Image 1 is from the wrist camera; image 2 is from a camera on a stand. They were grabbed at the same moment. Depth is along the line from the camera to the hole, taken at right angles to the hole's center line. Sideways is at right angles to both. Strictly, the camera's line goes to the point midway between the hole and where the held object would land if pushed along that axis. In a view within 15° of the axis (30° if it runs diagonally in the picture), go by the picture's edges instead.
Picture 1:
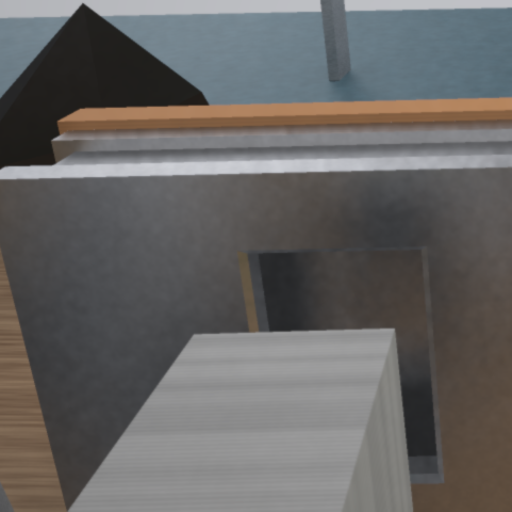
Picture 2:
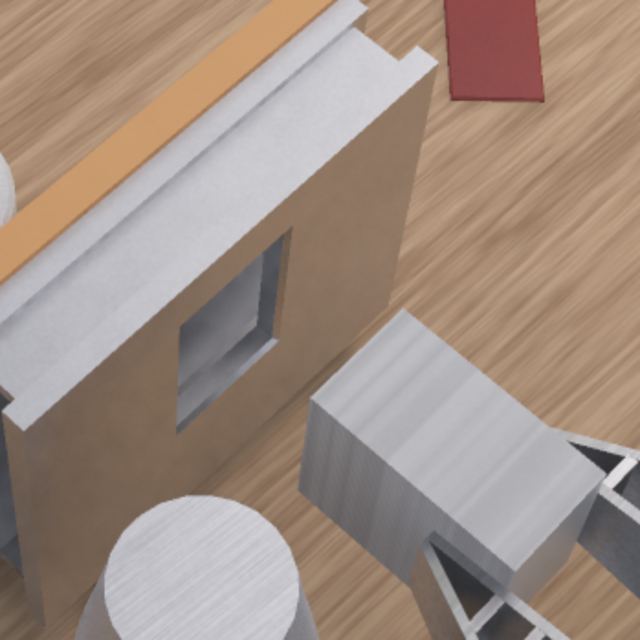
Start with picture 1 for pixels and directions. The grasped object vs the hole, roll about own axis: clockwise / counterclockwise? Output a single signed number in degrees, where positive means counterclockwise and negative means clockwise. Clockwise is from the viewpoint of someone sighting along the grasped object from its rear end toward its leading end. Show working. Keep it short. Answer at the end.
Across its leading end, its midline runs from [219, 468] to [408, 463]
Matched to the hole, that would run from [219, 468] to [408, 464]
So it's rolled about 1° counterclockwise
Final answer: +1
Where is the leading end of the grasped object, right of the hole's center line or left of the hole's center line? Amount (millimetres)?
0.3 mm right
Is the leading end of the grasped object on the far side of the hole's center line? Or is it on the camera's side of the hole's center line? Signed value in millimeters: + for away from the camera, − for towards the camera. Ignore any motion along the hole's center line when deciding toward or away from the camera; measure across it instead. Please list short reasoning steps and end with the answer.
Picture 1: leading end at [313, 466], hole at [345, 372]
Picture 2: leading end at [348, 402], hole at [232, 334]
Let g be the gap along the axis, d the offset away from picture 1's camera, and s the offset to the right in picture 1
s ≈ 0.3 mm
In picture 1 it looks 10.9 mm out along the axis: 0.62 g + 0.79 d = 10.9
In picture 2 it looks 22.4 mm out along the axis: 0.95 g + 0.21 d + 0.21 s = 22.4
Solving: g = 24.8 mm, d = -5.6 mm
Final answer: -5.6
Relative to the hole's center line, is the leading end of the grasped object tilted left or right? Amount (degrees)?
0°
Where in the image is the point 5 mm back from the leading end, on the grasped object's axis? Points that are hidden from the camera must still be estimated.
[301, 499]
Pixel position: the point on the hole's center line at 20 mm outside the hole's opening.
[309, 471]
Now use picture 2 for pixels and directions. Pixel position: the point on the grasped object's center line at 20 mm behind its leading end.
[437, 477]
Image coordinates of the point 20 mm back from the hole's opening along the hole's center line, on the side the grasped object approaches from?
[316, 406]
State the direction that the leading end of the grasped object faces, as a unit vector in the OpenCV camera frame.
[-0.73, -0.60, 0.33]
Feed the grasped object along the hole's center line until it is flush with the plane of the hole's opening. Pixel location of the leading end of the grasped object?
[242, 312]
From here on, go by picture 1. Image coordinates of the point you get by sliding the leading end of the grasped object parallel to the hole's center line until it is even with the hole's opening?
[358, 343]
